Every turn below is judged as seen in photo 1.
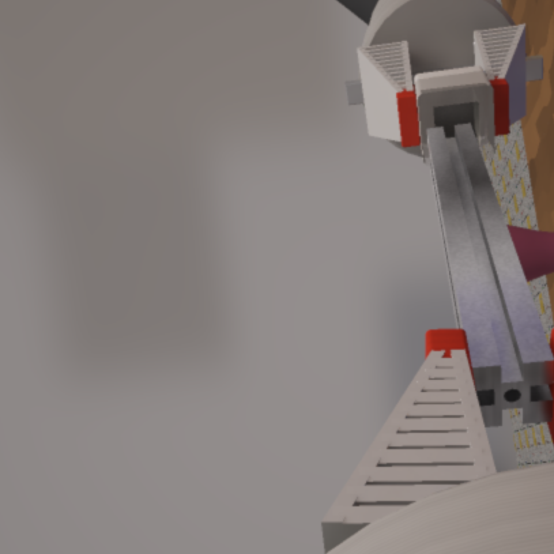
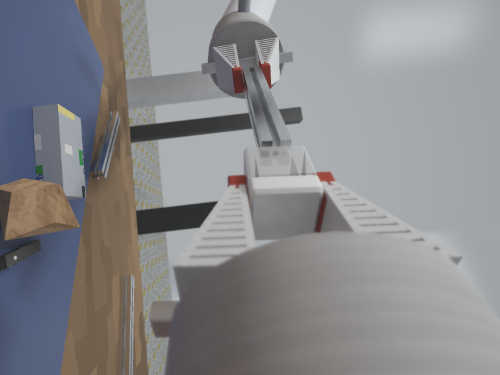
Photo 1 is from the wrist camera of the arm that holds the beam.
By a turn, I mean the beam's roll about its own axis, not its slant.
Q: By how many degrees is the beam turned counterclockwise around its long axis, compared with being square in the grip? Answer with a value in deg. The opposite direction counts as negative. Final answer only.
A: 5
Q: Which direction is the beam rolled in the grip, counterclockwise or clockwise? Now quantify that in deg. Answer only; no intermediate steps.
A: Counterclockwise, 5°
